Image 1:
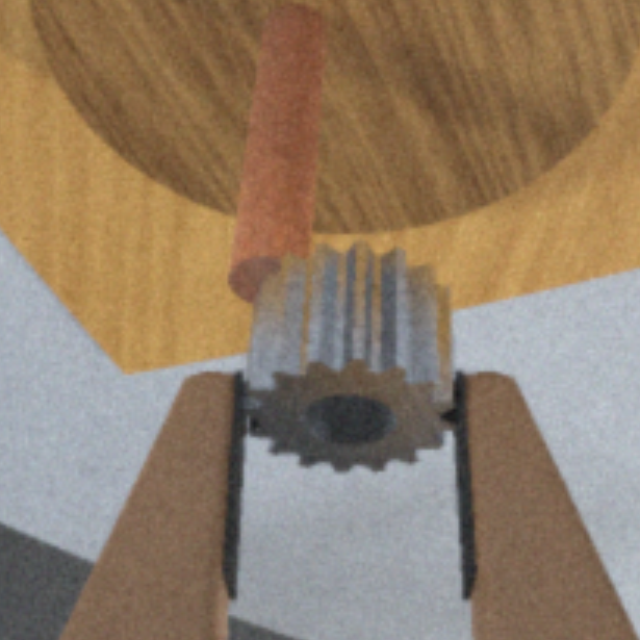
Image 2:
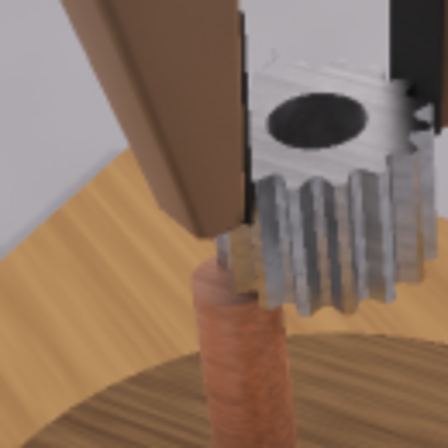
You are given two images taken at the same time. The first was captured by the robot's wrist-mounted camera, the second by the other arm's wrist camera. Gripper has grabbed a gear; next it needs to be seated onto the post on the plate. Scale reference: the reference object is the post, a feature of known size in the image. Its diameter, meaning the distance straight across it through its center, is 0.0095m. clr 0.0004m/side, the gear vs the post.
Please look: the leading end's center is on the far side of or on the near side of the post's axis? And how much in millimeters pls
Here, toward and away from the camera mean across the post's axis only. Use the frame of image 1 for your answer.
far side, 2.6 mm
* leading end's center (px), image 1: (353, 306)
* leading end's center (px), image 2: (327, 248)
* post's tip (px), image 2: (235, 278)
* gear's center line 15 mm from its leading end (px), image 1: (349, 411)
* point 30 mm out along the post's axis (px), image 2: (205, 32)
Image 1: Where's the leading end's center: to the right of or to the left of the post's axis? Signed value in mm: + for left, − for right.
-10.2
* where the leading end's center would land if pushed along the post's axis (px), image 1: (353, 302)
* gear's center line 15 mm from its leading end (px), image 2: (317, 130)
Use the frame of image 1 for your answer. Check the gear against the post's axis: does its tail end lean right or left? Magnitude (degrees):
0°
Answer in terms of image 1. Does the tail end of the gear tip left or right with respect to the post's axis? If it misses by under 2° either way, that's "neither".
neither
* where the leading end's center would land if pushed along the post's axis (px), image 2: (328, 252)
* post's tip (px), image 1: (268, 282)
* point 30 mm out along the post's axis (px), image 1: (245, 508)
